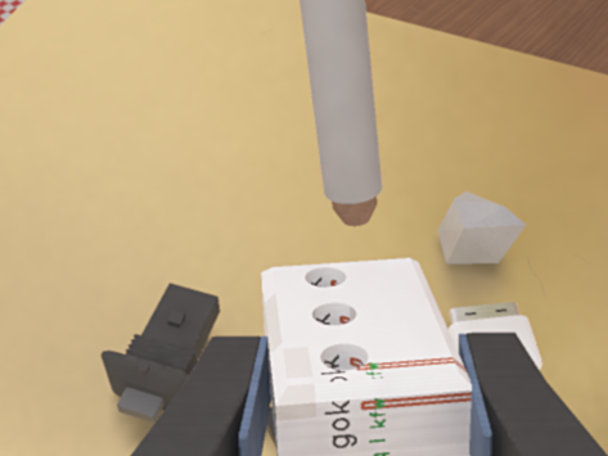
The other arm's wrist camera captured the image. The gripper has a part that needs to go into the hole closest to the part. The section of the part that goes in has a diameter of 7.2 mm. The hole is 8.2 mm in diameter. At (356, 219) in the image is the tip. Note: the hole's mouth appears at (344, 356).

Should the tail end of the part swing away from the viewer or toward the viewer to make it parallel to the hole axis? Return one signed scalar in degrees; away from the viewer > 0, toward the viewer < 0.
5

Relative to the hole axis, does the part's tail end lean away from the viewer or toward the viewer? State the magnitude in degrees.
toward, 5°

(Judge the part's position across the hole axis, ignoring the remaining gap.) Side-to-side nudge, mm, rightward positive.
-2.1 mm

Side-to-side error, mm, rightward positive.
2.1 mm

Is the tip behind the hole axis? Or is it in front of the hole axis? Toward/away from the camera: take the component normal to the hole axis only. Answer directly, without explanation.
behind

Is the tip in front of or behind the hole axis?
behind

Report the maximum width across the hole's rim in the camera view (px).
48 px

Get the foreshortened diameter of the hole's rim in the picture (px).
27 px

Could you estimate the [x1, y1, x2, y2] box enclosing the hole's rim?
[320, 343, 368, 370]

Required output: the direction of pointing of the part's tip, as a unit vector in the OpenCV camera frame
[0.11, 0.86, 0.50]

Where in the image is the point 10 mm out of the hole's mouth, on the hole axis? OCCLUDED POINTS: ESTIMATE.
(343, 305)

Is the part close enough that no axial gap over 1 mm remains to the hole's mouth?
no

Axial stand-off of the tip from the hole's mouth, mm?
24.2 mm

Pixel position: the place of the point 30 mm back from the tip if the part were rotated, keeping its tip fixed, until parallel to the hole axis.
(355, 34)

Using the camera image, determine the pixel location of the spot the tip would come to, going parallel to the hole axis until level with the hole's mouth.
(356, 346)

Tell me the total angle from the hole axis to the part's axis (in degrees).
7°
